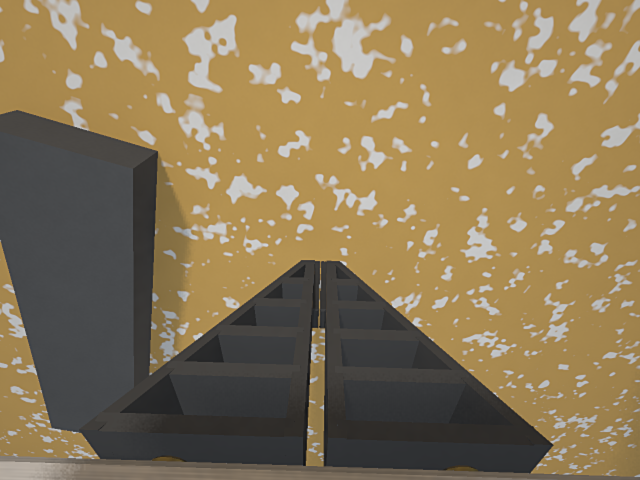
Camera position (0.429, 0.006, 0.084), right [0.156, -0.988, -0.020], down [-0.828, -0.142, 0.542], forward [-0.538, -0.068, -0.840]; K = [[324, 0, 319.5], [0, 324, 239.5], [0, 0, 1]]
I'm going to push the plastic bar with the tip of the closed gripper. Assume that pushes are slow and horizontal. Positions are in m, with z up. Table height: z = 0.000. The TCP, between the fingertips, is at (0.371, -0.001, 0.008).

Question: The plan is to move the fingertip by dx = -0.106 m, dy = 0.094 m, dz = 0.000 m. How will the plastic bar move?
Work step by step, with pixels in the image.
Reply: The push goes from (320, 269) to (77, 423).
In the image, it goes mostly left.
The center of mass is at (92, 322). Projected to the push's height, it's at (89, 326).
The push's line passes below the center of mass.
Pushing left, below the center of mass, turns it clockwise.
Answer: It slides, and turns clockwise by about 20° (seen from above).
